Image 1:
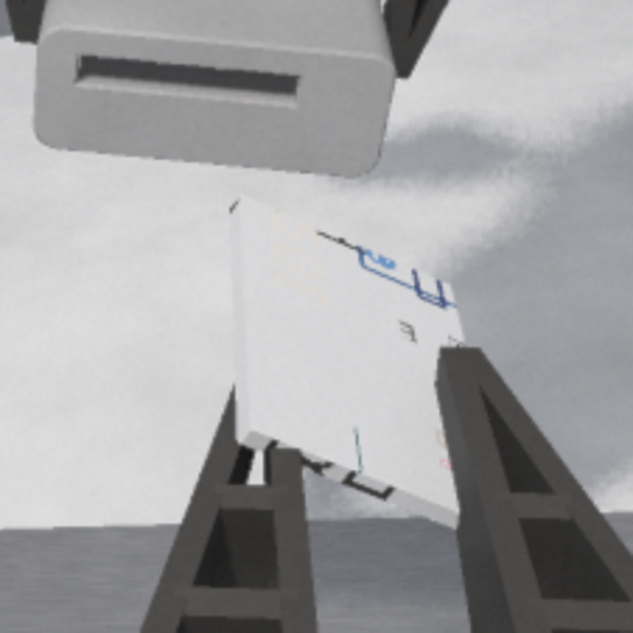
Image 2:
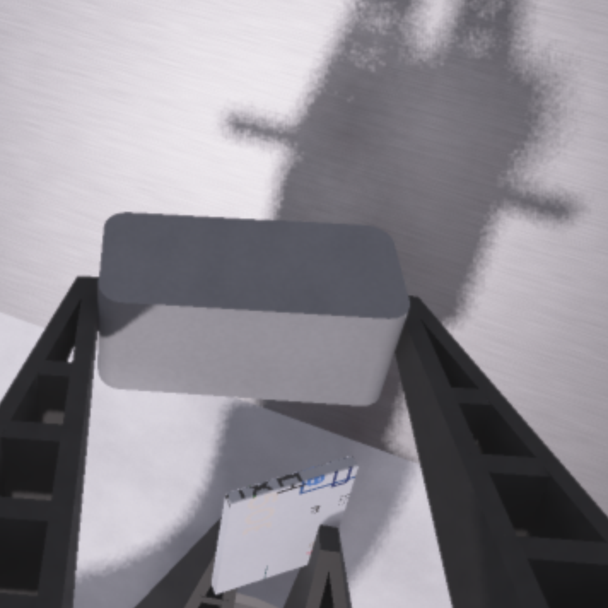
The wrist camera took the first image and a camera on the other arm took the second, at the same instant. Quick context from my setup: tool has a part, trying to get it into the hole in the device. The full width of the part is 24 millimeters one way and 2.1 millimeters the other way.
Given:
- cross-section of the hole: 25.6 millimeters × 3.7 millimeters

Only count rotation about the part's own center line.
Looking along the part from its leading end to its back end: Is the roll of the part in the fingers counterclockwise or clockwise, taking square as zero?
counterclockwise
